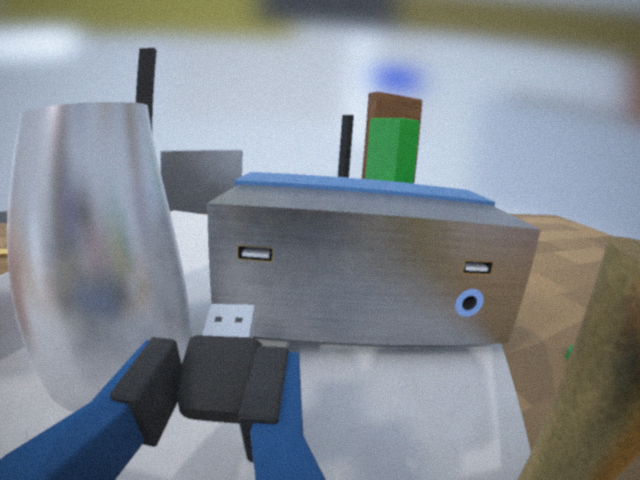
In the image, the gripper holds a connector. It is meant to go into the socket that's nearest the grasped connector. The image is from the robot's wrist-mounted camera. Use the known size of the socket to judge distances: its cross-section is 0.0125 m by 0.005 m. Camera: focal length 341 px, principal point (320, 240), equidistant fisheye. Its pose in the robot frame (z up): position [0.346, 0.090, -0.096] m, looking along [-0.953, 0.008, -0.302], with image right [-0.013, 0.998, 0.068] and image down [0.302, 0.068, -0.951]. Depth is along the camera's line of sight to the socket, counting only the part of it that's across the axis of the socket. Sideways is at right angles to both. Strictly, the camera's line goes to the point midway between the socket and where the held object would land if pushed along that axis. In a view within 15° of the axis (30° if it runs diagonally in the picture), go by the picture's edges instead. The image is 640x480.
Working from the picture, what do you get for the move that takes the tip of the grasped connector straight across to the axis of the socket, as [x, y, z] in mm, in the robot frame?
[0.0, -0.8, 3.2]

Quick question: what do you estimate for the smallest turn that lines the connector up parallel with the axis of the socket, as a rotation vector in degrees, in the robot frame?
[0, -16, -3]

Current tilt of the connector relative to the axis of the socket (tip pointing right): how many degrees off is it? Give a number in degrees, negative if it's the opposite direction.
-10

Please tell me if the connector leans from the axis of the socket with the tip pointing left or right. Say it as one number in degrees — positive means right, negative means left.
-10

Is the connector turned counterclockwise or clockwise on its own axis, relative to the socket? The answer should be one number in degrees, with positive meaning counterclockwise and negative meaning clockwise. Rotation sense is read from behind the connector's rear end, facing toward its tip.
3

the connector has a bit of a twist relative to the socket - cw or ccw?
ccw

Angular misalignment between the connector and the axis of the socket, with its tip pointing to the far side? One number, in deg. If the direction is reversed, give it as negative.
-13

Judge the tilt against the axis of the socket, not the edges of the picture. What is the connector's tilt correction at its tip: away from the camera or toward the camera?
The tip needs 13° away from the camera.

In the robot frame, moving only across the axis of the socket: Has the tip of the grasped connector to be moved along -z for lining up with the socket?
no

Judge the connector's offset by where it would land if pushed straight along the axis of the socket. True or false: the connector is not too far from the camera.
False

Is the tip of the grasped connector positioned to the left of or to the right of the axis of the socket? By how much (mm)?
right, 2.2 mm

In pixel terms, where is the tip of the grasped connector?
(233, 309)

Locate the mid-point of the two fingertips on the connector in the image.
(219, 366)

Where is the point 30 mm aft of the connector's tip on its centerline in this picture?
(213, 409)

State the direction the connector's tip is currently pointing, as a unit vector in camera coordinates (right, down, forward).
[-0.03, -0.56, 0.83]

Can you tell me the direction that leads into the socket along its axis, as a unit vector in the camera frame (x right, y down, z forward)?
[0.01, -0.30, 0.95]

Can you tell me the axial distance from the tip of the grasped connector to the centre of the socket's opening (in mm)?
35.1 mm

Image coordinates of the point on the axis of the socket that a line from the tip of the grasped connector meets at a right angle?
(230, 298)

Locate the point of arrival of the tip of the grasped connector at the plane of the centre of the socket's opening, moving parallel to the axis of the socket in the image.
(257, 262)

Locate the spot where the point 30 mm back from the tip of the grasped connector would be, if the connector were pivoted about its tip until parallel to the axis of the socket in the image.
(198, 383)
